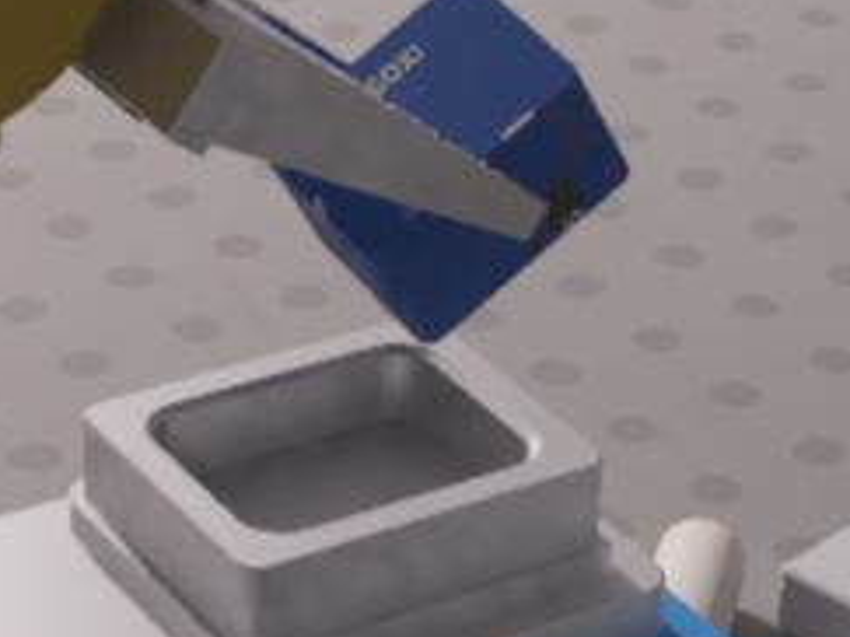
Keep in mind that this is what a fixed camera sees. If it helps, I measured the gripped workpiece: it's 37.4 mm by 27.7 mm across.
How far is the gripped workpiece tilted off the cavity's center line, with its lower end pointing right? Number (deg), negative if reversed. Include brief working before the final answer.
Lower end at [475, 206]
20 mm back along its center line: [425, 124]
If it were straight, that would be at [481, 74]
The difference has a component of 54.3 px left
At about 7.49 px/mm, that's 54.3 / 7.49 = 7.2 mm
Its upper end leans asin(7.2 / 20) = 21° that way, so its lower end points right
Final answer: +21

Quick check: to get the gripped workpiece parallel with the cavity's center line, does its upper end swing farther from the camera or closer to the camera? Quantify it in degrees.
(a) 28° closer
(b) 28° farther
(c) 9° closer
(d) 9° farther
b

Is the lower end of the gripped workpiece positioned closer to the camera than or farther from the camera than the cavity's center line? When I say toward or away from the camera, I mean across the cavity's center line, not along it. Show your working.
Lower end at [475, 206], cavity at [342, 434]
Gap along the axis ≈ 30.3 mm
Pushed straight in, it lands at [467, 398]
Its miss has a component of 40.4 px farther from the camera
Scale that way ≈ 3.7 px/mm
Offset = 40.4 / 3.7 = 10.9 mm
Final answer: farther

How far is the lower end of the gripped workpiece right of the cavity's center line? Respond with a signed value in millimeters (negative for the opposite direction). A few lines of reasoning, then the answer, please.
Lower end at [475, 206], cavity at [342, 434]
Gap along the axis ≈ 30.3 mm
Pushed straight in, it lands at [467, 398]
Its miss has a component of 123.3 px right
Scale that way ≈ 7.21 px/mm
Offset = 123.3 / 7.21 = 17.1 mm
Final answer: +17.1
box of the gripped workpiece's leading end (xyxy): [316, 66, 638, 352]
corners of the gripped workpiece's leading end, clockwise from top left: [316, 239], [520, 66], [638, 172], [429, 352]
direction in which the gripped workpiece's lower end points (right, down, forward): [0.32, 0.56, 0.77]
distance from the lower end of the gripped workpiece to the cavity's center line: 20.3 mm
